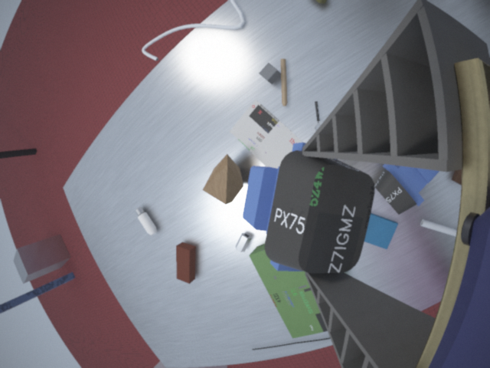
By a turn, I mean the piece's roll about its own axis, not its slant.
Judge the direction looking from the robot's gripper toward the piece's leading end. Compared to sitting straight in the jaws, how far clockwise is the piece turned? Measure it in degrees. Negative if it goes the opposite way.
16
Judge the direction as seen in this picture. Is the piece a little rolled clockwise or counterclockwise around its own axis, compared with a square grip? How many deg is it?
Clockwise, 16°
